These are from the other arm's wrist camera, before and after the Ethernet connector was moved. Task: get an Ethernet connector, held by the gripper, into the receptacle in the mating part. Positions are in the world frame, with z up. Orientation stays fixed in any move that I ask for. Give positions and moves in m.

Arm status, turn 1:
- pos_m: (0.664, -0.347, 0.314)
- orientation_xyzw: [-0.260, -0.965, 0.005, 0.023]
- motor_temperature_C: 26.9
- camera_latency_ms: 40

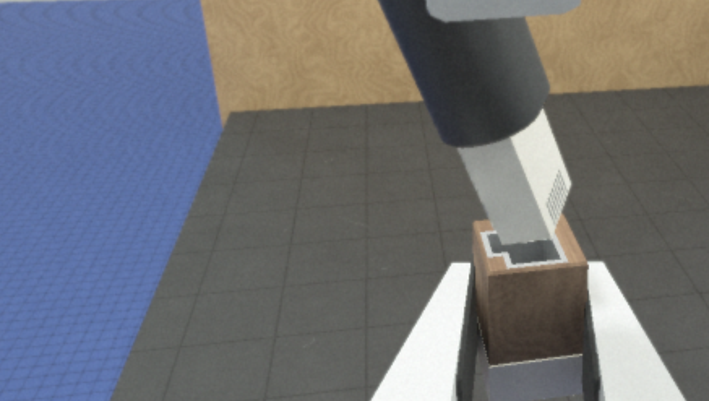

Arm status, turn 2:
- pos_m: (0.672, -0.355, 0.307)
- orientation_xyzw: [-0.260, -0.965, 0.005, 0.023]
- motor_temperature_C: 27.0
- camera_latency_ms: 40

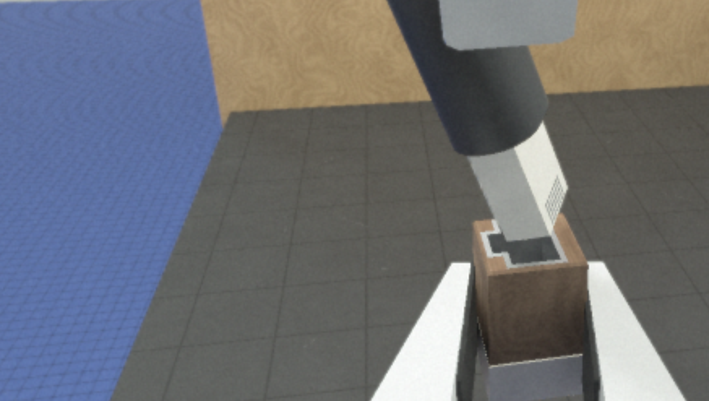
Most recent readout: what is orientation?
[-0.260, -0.965, 0.005, 0.023]
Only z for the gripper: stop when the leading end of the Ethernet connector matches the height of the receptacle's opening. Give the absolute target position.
(0.672, -0.355, 0.303)
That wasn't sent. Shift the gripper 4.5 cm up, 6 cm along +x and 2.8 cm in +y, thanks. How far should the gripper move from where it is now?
(0.060, 0.028, 0.045)
